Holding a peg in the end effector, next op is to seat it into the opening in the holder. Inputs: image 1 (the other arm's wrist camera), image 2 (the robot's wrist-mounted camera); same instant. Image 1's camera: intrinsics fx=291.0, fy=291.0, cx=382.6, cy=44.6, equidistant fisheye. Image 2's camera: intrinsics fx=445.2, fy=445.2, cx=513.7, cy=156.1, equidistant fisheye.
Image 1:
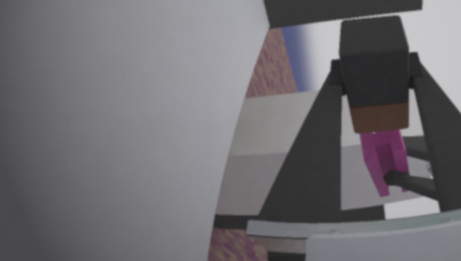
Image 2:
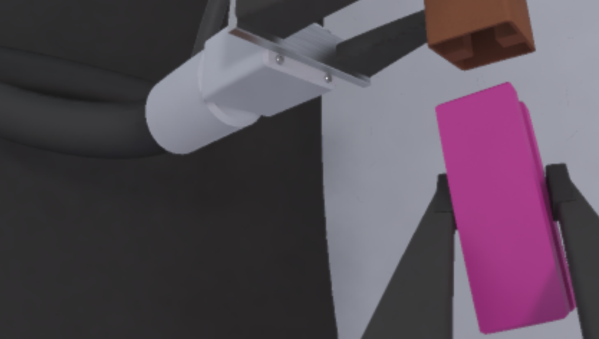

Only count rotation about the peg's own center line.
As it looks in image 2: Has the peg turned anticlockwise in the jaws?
yes
